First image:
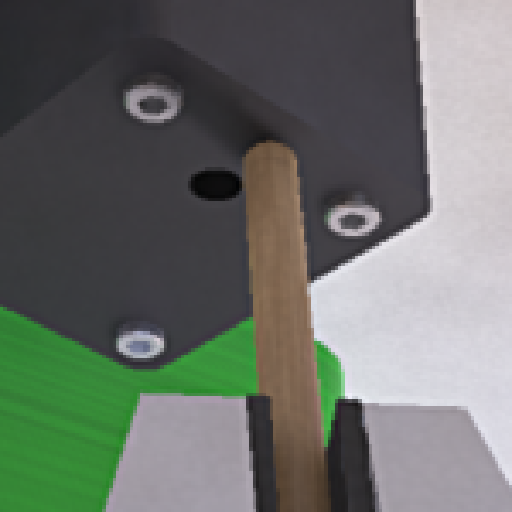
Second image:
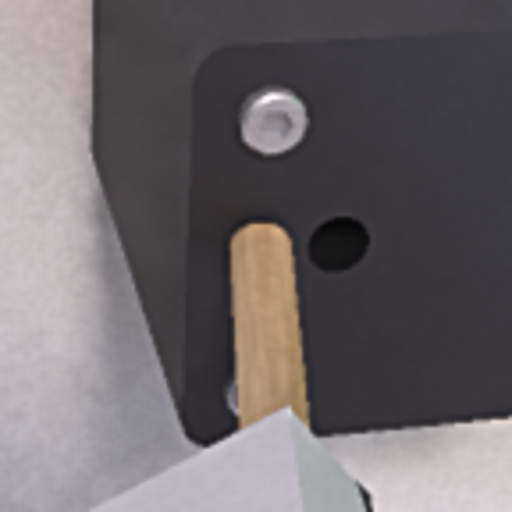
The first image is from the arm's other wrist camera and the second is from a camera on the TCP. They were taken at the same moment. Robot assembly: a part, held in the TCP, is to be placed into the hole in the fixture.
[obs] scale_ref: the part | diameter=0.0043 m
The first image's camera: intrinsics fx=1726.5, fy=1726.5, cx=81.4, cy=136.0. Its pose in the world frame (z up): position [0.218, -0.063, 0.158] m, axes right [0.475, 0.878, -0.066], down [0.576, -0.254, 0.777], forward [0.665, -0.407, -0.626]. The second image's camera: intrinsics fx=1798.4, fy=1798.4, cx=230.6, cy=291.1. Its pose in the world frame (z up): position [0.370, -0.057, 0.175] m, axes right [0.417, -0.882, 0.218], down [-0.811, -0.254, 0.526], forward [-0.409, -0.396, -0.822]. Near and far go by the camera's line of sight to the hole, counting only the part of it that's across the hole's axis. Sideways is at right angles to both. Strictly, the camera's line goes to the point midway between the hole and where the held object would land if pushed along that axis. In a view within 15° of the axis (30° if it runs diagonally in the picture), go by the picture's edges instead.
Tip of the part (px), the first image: [269, 162]
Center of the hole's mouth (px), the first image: [215, 185]
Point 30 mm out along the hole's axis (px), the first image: [208, 508]
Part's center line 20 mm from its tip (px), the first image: [284, 338]
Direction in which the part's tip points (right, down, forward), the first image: [0.03, -0.63, 0.77]
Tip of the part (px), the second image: [260, 248]
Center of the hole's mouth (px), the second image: [338, 244]
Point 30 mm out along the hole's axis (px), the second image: [476, 505]
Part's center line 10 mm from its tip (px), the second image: [267, 338]
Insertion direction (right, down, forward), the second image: [-0.22, -0.53, 0.82]
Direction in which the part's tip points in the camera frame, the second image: [-0.03, -0.62, 0.79]
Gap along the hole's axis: 0.6 mm
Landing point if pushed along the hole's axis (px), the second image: [258, 243]
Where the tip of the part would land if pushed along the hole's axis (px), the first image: [269, 156]

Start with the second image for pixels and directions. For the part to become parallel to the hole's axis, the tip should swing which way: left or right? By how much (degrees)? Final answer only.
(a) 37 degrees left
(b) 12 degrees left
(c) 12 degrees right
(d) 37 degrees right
b

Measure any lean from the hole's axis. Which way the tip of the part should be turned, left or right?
It should be turned to the left.

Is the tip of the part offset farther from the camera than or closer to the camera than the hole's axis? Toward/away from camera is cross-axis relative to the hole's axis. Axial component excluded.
Closer

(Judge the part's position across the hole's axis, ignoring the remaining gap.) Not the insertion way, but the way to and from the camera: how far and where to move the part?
3.1 mm farther from the camera
